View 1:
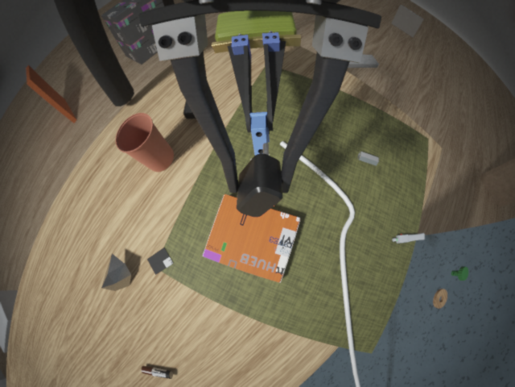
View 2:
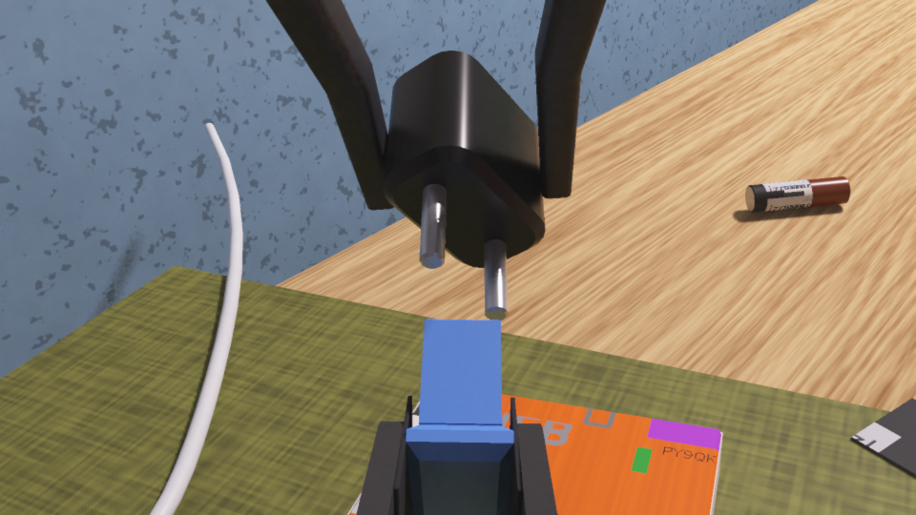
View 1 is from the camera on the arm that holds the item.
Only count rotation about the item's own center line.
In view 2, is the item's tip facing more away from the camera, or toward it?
toward
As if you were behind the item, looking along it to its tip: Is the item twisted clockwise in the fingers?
yes
